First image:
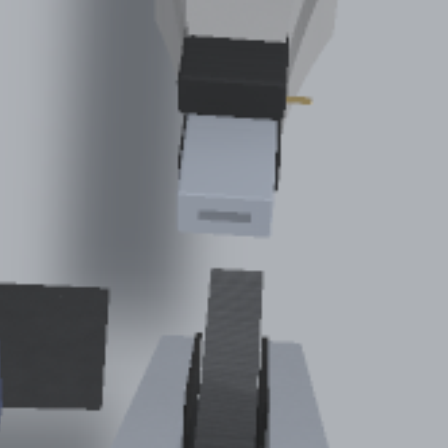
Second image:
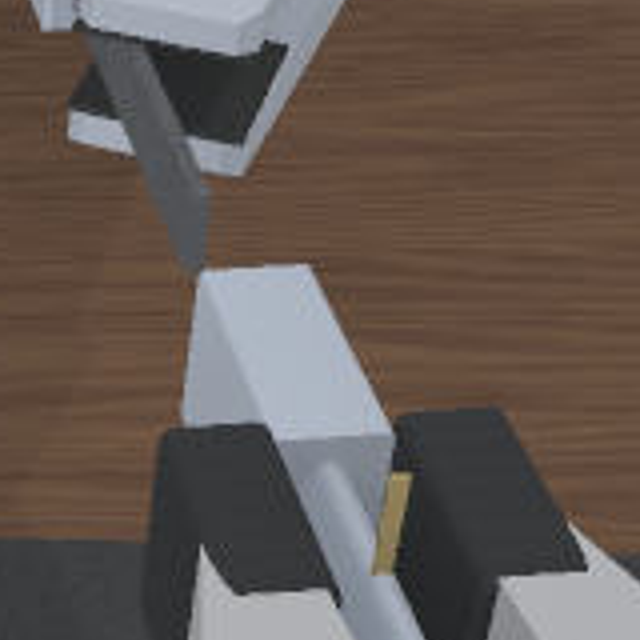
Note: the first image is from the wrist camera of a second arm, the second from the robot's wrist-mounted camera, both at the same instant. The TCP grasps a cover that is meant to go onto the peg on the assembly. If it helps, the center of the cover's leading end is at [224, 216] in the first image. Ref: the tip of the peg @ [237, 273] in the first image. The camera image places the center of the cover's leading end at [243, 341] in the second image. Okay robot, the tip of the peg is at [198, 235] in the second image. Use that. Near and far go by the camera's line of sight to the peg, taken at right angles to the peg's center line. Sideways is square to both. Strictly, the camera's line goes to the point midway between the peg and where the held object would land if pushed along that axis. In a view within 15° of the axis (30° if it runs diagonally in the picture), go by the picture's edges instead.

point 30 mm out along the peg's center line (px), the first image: [245, 147]
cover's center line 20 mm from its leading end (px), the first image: [231, 137]
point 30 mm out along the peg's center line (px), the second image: [303, 472]
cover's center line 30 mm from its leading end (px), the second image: [361, 608]
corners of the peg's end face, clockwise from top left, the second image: [194, 197], [212, 195], [203, 272], [184, 273]
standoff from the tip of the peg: 11 mm
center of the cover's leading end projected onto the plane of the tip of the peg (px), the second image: [207, 259]
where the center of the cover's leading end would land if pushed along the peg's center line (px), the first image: [220, 267]
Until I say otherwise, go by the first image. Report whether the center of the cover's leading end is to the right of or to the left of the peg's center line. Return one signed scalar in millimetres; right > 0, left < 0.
-3
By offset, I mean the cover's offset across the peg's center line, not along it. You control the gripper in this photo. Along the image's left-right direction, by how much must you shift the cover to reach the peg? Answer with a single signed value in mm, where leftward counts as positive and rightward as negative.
-3 mm
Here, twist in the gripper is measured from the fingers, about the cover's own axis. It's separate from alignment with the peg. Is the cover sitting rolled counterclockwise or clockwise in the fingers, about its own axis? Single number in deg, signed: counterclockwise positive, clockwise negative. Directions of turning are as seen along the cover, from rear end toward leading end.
0
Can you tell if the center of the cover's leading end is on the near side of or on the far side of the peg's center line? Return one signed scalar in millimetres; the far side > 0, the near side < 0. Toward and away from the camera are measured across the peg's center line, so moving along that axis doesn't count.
-1
